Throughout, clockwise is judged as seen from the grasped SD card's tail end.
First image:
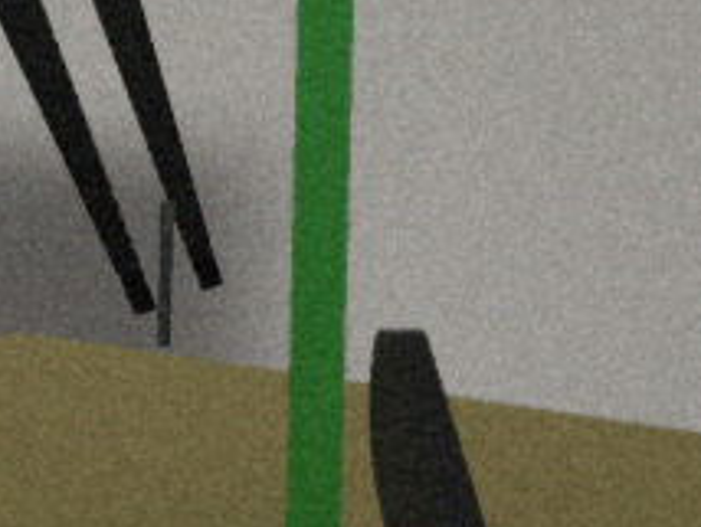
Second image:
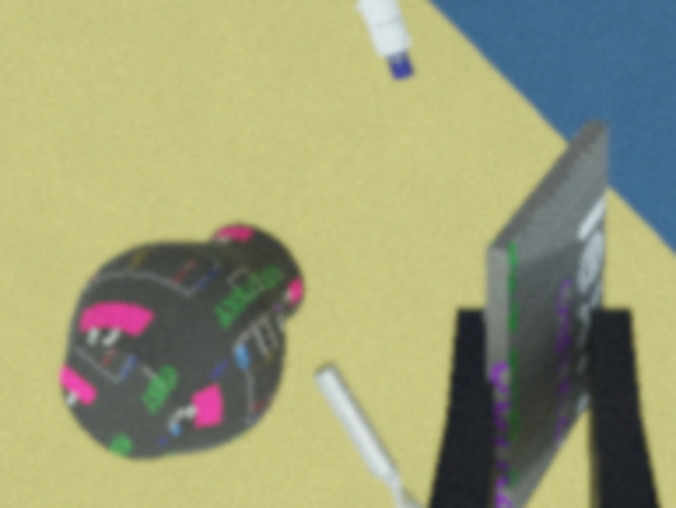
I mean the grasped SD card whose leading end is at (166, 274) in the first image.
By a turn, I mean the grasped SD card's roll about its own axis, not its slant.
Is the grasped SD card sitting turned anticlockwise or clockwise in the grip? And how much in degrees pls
anticlockwise, 23°
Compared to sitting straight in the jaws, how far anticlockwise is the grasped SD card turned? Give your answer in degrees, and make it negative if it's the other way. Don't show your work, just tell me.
23
